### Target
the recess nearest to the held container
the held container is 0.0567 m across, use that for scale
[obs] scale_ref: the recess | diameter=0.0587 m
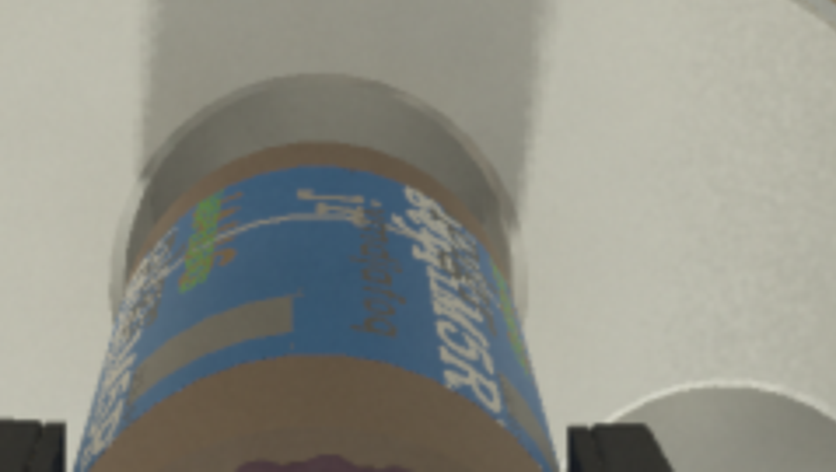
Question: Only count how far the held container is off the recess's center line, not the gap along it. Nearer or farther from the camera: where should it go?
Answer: nearer
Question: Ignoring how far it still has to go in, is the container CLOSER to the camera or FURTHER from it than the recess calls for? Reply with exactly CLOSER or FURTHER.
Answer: FURTHER
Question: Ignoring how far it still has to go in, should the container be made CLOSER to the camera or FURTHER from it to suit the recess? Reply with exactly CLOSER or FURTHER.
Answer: CLOSER
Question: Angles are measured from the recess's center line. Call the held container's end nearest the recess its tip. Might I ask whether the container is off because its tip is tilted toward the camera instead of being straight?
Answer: Yes
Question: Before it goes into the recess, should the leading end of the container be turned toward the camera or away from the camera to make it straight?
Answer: away
